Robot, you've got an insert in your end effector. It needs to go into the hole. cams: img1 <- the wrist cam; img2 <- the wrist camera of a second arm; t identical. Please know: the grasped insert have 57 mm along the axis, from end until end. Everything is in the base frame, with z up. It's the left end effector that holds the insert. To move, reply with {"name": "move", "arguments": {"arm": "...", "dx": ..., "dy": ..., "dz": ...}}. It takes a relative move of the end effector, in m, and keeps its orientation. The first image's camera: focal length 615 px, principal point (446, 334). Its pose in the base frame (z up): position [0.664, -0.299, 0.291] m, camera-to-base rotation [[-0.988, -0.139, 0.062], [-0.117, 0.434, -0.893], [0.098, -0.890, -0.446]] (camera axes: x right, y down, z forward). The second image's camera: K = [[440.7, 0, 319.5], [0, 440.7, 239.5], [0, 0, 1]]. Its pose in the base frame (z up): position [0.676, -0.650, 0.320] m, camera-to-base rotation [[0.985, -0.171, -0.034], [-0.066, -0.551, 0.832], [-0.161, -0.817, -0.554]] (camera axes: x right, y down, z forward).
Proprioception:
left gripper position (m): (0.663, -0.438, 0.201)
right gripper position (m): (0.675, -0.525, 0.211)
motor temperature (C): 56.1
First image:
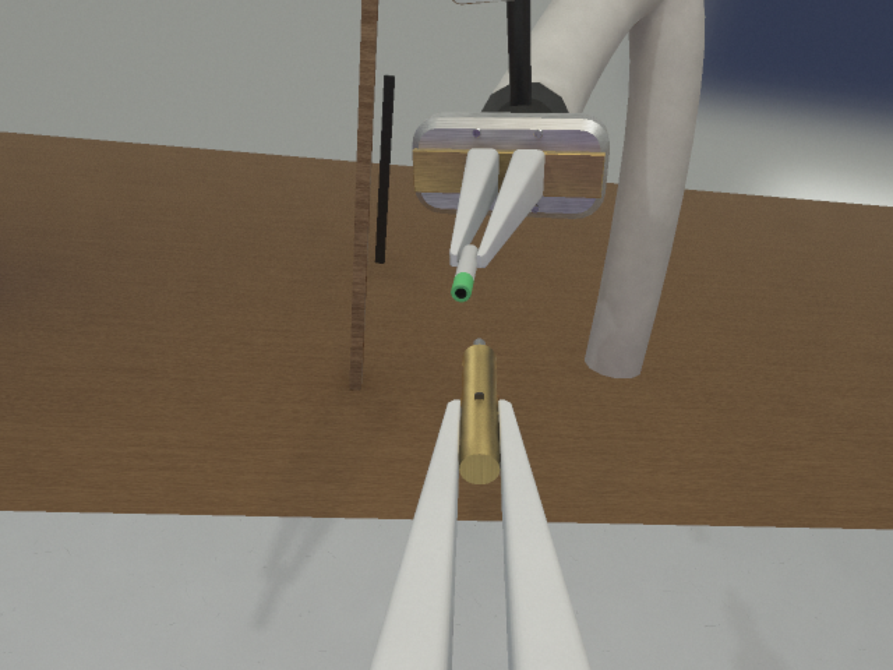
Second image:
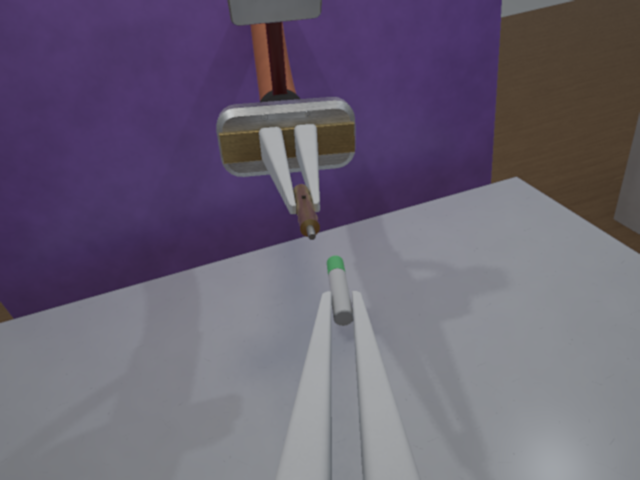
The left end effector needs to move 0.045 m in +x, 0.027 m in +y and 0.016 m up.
{"name": "move", "arguments": {"arm": "left", "dx": 0.045, "dy": 0.027, "dz": 0.016}}
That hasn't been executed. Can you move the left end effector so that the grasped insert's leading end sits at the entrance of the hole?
{"name": "move", "arguments": {"arm": "left", "dx": 0.009, "dy": -0.029, "dz": 0.004}}
